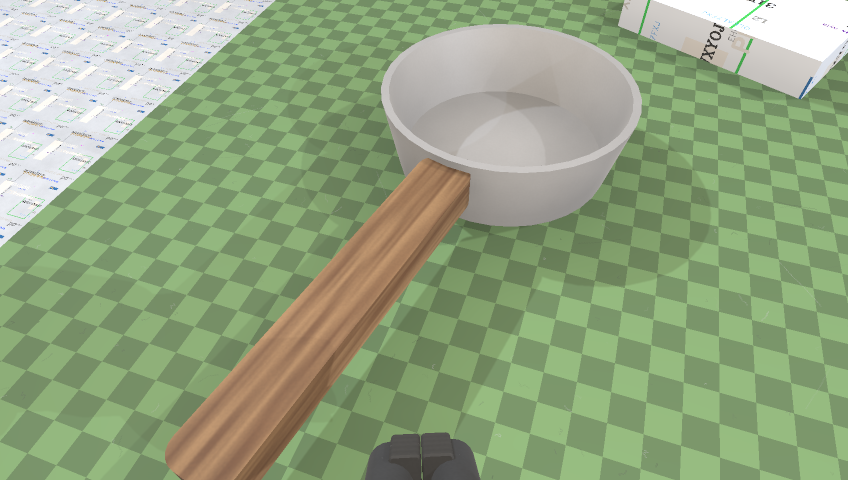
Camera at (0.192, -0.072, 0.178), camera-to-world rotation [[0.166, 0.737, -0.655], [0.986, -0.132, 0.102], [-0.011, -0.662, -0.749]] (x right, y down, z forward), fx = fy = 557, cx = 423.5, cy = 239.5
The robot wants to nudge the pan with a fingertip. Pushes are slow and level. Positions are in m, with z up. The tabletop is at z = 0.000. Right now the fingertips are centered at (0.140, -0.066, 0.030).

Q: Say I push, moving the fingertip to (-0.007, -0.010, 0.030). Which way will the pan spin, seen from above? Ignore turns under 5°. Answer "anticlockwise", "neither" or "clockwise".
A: neither
